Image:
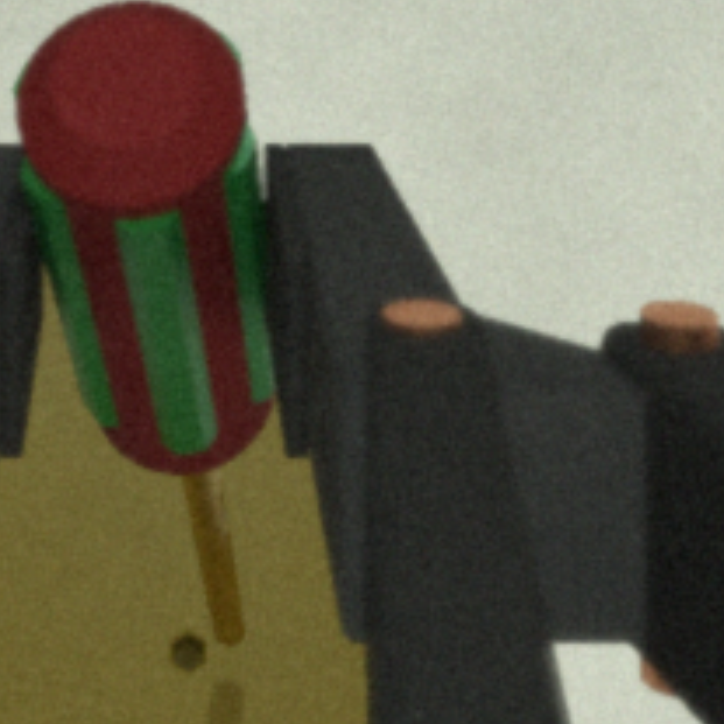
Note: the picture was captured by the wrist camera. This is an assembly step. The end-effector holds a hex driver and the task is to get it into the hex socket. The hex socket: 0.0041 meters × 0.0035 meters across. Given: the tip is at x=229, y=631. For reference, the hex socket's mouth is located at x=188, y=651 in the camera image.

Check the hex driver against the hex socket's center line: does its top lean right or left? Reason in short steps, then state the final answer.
Tip at x=229, y=631
50 mm back along its center line: x=198, y=463
If it were straight, that would be at x=244, y=481
The difference has a component of 45.7 px left
At about 10.33 px/mm, that's 45.7 / 10.33 = 4.4 mm
Its top leans asin(4.4 / 50) = 5° that way, so its tip points right
So: left
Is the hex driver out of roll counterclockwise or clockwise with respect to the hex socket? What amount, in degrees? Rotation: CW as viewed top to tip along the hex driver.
clockwise, 2°
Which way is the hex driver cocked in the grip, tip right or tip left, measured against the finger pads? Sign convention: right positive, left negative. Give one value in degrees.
5
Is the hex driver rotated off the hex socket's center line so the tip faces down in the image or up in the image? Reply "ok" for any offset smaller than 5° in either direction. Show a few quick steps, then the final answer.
Tip at x=229, y=631
50 mm back along its center line: x=198, y=463
If it were straight, that would be at x=244, y=481
The difference has a component of 19.0 px up in the image
At about 10.62 px/mm, that's 19.0 / 10.62 = 1.8 mm
Its top leans asin(1.8 / 50) = 2° that way, so its tip points down in the image
So: ok
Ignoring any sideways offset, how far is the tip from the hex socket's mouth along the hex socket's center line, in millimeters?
Unclear when looking along the axis: probably 3 to 31 mm. A side view would settle it.
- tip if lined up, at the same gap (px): x=188, y=633
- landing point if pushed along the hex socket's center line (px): x=228, y=649
